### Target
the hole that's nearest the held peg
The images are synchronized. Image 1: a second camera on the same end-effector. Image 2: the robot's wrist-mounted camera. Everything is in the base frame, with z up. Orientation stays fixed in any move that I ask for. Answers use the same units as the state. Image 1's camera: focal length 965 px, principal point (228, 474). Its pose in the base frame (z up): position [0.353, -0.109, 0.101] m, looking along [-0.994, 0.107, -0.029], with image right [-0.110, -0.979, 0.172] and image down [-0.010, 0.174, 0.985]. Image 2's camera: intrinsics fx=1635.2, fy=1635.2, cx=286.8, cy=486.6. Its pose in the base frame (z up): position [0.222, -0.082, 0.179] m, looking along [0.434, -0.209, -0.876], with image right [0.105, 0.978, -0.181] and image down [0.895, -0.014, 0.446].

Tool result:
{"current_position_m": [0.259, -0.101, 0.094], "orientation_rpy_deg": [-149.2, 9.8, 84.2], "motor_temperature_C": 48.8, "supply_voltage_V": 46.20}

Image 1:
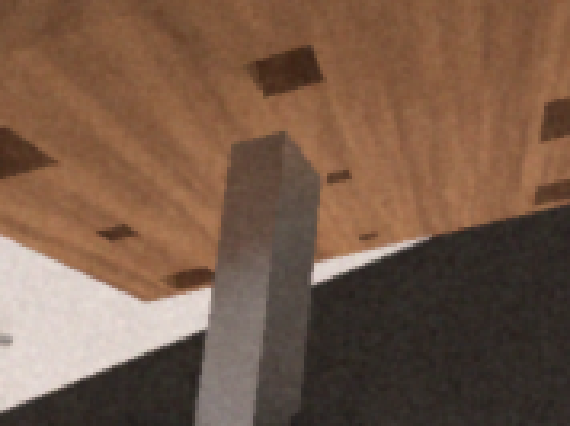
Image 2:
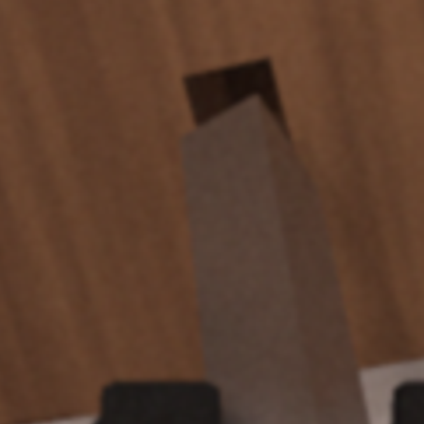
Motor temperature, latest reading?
48.8 C
